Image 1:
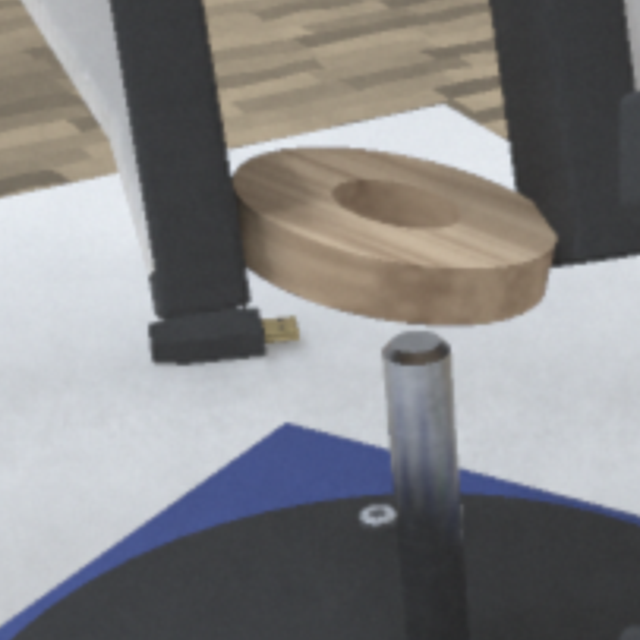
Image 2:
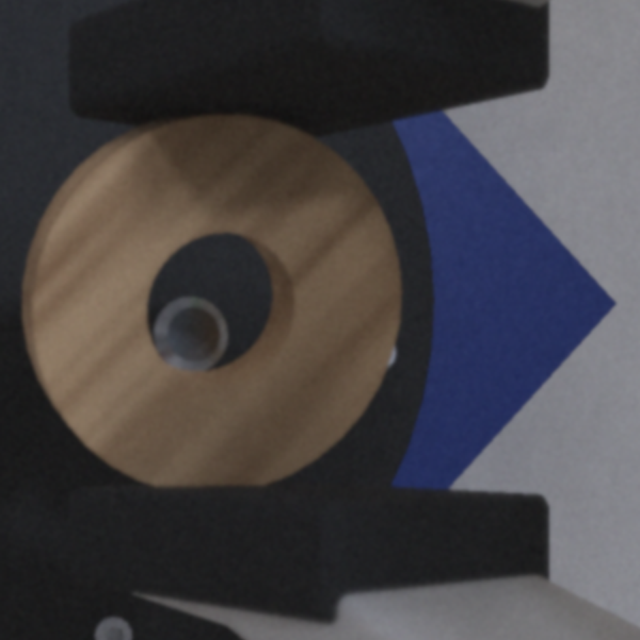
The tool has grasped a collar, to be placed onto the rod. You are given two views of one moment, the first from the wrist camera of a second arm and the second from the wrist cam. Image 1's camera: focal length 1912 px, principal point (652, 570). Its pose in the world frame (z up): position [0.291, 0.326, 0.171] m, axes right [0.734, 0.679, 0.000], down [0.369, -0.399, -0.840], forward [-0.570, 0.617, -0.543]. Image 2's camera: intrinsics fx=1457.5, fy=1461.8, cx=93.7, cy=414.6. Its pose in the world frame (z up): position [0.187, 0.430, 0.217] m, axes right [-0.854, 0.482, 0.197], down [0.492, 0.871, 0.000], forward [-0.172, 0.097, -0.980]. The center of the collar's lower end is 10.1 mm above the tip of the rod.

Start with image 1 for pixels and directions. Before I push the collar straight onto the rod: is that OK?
Not yet. Swing the collar's tail end 13° left and 2° toward the camera, pivoting on its leading end. Move the collar 2.1 mm right and 2.4 mm away from the camera. Then push it straight on.
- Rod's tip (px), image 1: (415, 341)
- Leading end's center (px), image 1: (388, 260)
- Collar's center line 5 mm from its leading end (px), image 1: (396, 213)
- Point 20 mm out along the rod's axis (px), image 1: (402, 155)
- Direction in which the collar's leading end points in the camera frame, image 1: [-0.22, 0.86, 0.47]
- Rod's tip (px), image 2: (193, 334)
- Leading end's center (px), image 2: (202, 299)
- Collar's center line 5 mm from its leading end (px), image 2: (218, 308)
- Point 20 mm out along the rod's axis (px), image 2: (259, 320)
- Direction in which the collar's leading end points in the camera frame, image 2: [-0.20, -0.23, 0.95]
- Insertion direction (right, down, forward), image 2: [-0.20, 0.00, 0.98]
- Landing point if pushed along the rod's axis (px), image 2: (173, 307)
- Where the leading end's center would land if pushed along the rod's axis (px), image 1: (395, 352)
